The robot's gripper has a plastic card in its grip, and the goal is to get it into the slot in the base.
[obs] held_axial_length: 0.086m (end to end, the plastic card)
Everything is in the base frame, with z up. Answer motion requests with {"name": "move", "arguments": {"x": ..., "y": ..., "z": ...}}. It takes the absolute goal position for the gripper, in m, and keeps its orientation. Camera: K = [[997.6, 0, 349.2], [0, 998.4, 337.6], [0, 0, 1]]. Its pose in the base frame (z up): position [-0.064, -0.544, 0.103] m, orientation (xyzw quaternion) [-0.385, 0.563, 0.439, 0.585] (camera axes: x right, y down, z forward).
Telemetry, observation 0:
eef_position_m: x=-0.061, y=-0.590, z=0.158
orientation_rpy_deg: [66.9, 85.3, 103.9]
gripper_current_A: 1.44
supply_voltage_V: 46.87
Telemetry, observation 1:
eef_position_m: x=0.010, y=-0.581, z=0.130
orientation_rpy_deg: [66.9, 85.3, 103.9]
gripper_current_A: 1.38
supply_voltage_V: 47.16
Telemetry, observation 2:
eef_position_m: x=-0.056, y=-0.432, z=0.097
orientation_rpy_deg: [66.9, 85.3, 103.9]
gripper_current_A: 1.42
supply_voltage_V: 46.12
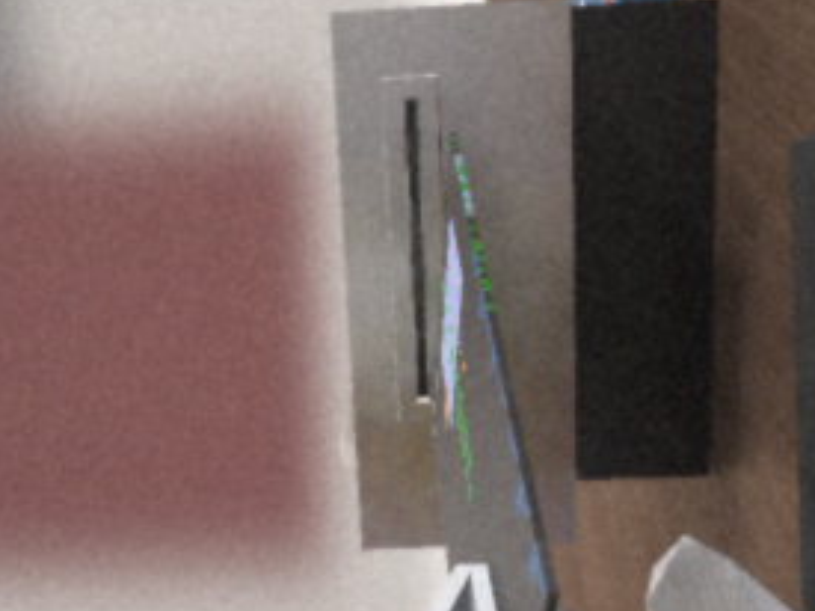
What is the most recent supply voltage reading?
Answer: 46.12 V

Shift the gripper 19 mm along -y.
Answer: {"name": "move", "arguments": {"x": -0.056, "y": -0.451, "z": 0.097}}

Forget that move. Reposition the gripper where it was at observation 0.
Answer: {"name": "move", "arguments": {"x": -0.061, "y": -0.590, "z": 0.158}}

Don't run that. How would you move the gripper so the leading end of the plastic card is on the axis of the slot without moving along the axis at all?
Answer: {"name": "move", "arguments": {"x": -0.053, "y": -0.434, "z": 0.101}}
